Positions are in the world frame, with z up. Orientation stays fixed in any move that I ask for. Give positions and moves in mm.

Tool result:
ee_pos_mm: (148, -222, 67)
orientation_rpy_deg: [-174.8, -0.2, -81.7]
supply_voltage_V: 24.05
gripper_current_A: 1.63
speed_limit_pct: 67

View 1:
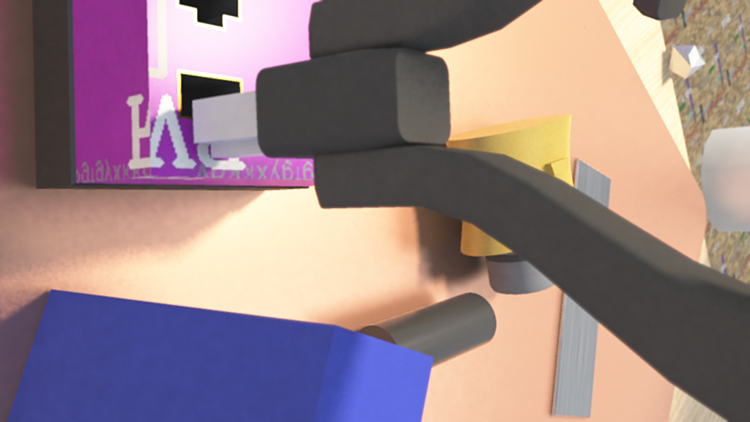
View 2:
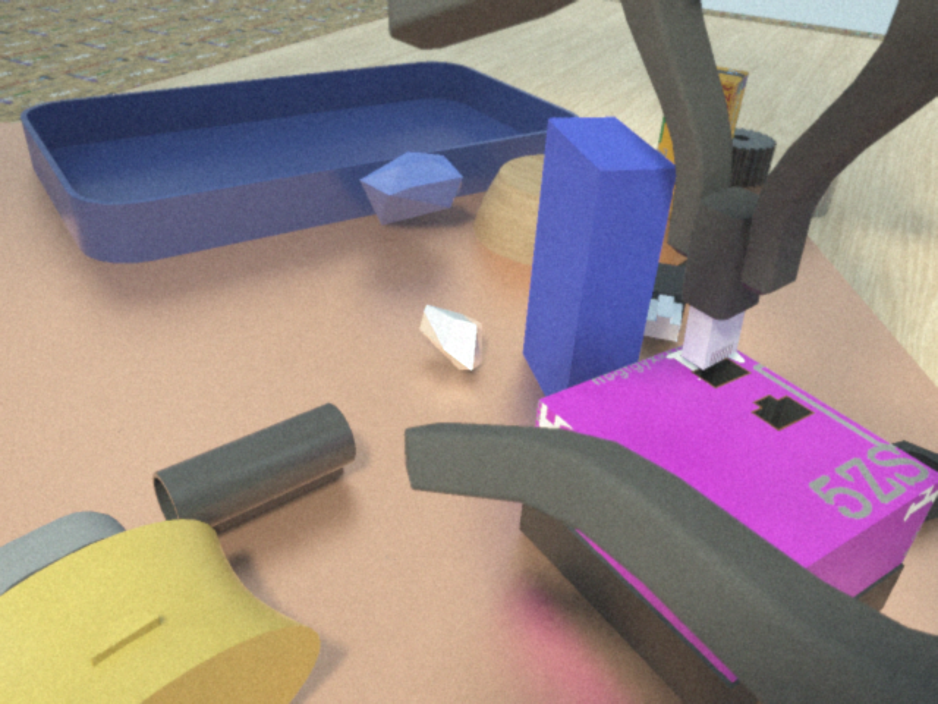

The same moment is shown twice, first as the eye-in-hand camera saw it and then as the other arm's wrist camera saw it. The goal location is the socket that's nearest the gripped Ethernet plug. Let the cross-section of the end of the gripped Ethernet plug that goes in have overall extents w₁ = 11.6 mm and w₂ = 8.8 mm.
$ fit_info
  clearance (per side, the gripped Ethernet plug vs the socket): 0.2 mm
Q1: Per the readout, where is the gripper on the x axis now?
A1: 148
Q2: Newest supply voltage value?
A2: 24.05 V
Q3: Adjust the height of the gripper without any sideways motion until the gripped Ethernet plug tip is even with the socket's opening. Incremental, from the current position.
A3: (0, 0, -2)
